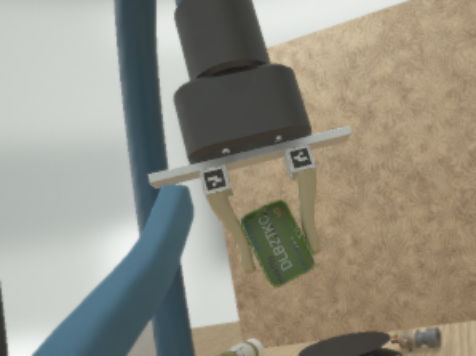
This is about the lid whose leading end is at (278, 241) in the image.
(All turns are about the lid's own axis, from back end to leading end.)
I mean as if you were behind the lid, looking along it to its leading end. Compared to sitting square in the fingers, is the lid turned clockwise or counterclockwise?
Clockwise

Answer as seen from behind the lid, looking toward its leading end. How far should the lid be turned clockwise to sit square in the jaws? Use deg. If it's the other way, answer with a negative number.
-10.6

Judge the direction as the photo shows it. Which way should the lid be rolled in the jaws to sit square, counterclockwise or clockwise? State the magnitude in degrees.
Clockwise, 10.6°
